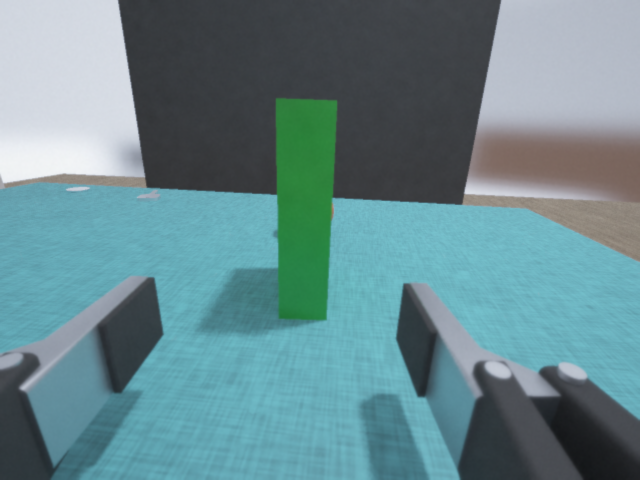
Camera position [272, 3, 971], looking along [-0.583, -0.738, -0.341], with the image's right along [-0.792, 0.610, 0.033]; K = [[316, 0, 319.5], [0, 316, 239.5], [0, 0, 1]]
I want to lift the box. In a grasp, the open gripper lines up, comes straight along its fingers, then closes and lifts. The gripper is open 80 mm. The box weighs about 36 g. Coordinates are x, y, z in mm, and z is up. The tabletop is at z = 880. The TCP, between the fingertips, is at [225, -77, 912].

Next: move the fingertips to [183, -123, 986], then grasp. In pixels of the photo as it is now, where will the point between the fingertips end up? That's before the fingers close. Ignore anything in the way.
[307, 87]

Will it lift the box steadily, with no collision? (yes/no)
yes

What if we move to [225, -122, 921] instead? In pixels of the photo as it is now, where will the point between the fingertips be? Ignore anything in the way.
[226, 244]

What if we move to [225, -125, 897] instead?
[226, 290]
